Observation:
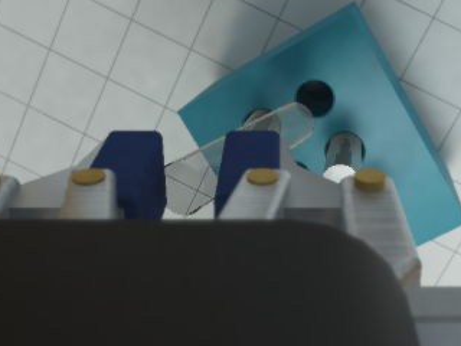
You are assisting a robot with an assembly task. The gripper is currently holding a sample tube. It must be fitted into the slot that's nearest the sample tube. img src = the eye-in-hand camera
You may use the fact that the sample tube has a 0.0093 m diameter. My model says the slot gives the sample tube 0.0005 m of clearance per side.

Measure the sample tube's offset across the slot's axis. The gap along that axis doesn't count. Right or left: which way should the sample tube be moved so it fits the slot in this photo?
right
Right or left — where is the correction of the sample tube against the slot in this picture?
Right
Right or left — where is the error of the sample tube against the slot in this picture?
Left
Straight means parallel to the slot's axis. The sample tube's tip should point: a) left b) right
a
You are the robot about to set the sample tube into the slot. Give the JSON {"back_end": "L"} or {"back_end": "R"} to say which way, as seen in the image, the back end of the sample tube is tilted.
{"back_end": "L"}
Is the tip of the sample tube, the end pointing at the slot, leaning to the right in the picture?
Yes
